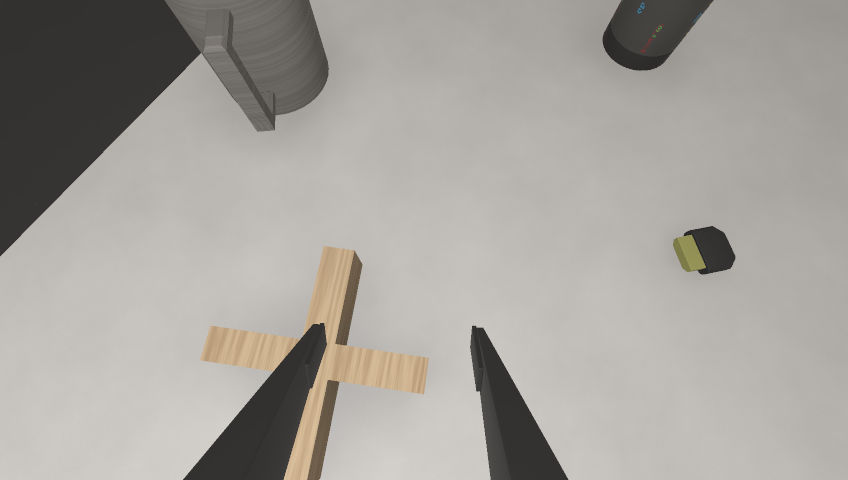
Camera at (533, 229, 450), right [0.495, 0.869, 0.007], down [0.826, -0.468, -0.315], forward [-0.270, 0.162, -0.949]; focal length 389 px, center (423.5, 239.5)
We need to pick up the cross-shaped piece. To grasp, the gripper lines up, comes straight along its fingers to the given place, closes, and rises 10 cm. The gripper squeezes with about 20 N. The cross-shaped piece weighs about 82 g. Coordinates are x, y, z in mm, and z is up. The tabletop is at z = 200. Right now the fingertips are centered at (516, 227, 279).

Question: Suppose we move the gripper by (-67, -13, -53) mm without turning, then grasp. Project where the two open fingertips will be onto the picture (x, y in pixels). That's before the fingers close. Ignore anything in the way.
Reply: (279, 253) and (382, 255)

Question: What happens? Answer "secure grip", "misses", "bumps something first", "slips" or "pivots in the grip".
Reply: secure grip
